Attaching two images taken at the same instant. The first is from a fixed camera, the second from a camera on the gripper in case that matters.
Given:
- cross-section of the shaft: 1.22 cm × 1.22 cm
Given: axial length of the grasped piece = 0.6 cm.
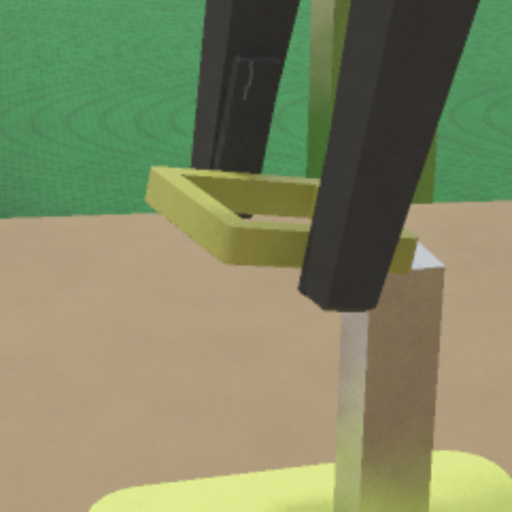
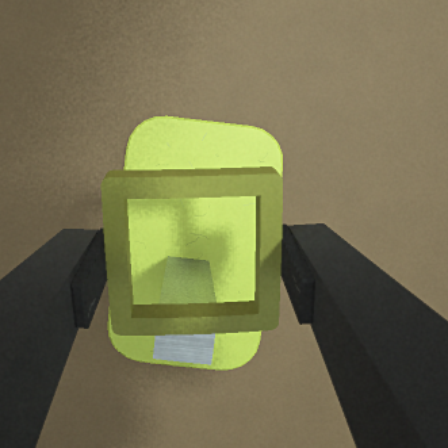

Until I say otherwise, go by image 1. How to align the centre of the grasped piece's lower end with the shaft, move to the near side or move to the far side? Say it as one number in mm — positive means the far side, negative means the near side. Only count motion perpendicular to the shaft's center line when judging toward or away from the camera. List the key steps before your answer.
Image 1: leading end at [274, 236], shaft at [393, 255]
Image 2: leading end at [193, 248], shaft at [185, 335]
Let g be the gap along the axis, d the offset away from image 1's camera, and s the offset to the right in image 1
s ≈ -18.5 mm
In image 1 it looks 2.0 mm out along the axis: 0.93 g + 0.36 d + 0.01 s = 2.0
In image 2 it looks 1.2 mm across the axis (right is positive): 0.9 d - 0.43 s = 1.2
Solving: g = 5.3 mm, d = -7.5 mm
=> 7.5
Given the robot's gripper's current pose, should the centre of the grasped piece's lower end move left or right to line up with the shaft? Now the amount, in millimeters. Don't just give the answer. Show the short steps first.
Leading end at [274, 236], shaft at [393, 255]
Gap along the axis ≈ 5.3 mm
Pushed straight on, it lands at [273, 268]
Its miss has a component of 119.5 px left
Scale that way ≈ 6.45 px/mm
Offset = 119.5 / 6.45 = 18.5 mm
=> 18.5 mm right
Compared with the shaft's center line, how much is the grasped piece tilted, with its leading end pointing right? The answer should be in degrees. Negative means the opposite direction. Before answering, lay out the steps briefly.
Leading end at [274, 236]
10 mm back along its center line: [286, 173]
If it were straight, that would be at [275, 174]
The difference has a component of 10.8 px right
At about 6.63 px/mm, that's 10.8 / 6.63 = 1.6 mm
Its rear end leans asin(1.6 / 10) = 9° that way, so its leading end points left
=> -9
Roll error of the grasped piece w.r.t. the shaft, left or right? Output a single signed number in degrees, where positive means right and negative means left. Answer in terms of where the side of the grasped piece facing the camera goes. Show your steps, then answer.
Across its leading end, its midline runs from [180, 230] to [364, 242]
Matched to the shaft, that would run from [175, 226] to [369, 246]
So it's rolled about 8° right
=> 8
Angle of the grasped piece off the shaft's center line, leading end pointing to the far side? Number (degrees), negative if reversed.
-6
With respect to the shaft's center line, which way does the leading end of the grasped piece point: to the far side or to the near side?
near side
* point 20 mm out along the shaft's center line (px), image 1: [400, 133]
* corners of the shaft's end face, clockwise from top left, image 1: [344, 245], [415, 239], [444, 266], [370, 273]
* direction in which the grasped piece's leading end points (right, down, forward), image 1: [-0.17, 0.94, 0.29]
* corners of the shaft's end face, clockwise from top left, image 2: [158, 305], [218, 311], [211, 364], [152, 358]
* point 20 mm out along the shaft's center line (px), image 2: [184, 375]
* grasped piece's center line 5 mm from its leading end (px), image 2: [193, 259]
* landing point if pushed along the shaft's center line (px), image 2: [192, 243]
